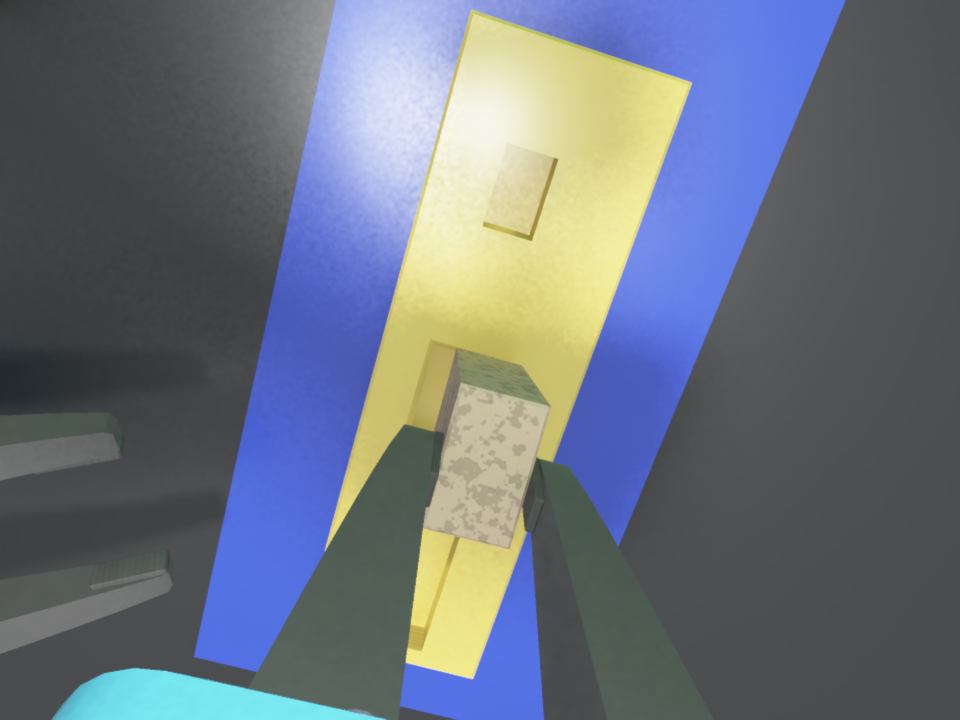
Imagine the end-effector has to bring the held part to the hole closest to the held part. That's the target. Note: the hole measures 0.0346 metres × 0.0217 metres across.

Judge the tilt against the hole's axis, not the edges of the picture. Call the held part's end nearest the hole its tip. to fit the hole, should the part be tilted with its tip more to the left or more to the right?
right

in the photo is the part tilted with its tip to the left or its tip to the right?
left

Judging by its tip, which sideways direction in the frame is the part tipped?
Left

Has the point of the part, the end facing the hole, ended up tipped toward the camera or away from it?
Away from it

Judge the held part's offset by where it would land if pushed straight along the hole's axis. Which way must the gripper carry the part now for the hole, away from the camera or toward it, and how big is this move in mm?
Away from the camera, 4 mm.

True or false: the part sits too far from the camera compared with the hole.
False

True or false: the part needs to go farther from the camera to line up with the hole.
True

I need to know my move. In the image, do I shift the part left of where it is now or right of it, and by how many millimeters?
Left of it, 7 mm
